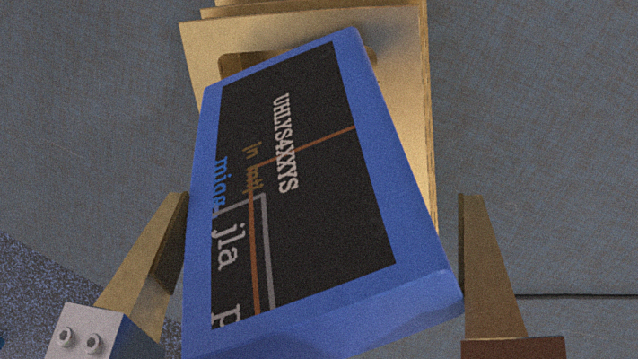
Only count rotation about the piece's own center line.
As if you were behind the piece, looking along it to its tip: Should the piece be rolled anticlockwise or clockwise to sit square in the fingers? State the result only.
Clockwise
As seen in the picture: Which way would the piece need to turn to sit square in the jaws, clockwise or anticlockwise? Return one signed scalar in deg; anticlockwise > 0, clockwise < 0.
-11
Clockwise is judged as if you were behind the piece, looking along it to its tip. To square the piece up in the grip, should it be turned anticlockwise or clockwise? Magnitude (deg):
11 deg clockwise
